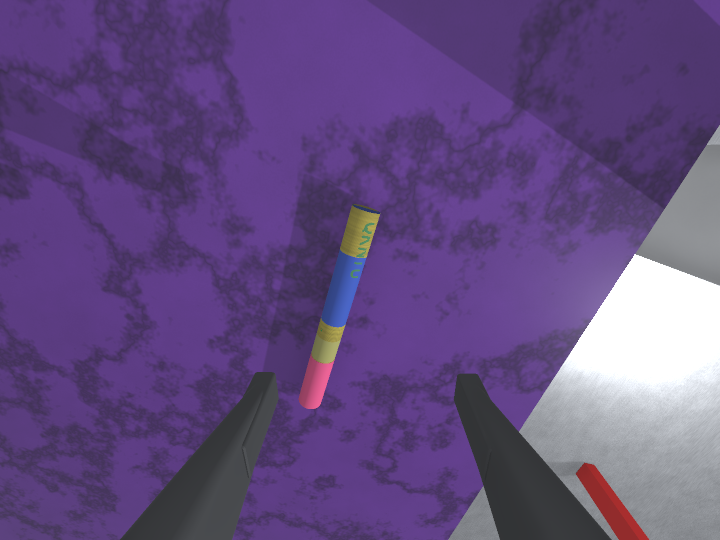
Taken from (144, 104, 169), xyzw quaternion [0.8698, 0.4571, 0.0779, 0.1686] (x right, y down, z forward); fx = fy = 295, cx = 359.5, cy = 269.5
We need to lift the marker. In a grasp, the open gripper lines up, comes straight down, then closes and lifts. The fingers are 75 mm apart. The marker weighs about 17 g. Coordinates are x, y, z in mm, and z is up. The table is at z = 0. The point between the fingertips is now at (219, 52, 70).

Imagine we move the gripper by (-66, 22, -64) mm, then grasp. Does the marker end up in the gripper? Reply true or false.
true

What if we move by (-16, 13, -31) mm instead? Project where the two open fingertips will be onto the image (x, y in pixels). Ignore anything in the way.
(294, 307) and (446, 307)

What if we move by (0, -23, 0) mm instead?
(238, 408) and (408, 409)

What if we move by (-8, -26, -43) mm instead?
(255, 341) and (386, 341)

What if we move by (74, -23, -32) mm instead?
(342, 442) and (465, 444)
